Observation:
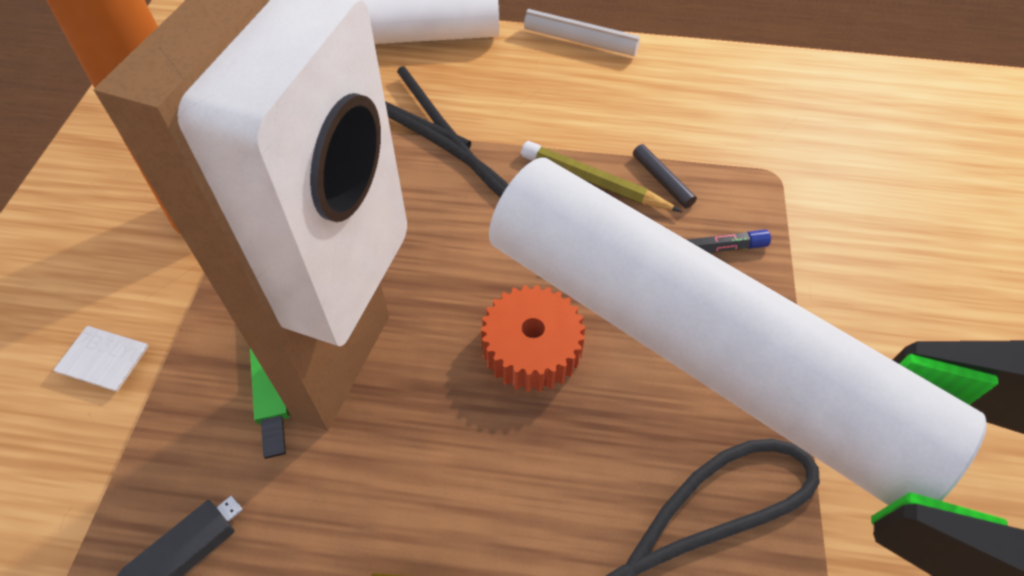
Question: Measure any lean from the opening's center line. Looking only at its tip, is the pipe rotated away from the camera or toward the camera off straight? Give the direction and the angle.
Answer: Away from the camera, 11.6°
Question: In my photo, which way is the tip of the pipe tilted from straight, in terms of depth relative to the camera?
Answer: Away from the camera
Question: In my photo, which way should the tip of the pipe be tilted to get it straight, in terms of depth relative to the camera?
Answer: Toward the camera
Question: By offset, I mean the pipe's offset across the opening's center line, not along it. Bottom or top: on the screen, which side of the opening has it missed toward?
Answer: top
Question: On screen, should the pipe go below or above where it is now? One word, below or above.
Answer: below
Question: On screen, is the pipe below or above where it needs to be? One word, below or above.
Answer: above
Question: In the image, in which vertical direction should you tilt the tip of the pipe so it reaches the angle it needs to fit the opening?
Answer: Down
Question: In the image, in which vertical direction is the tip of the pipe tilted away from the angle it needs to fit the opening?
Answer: Up
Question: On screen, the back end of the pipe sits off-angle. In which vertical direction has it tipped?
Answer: Down
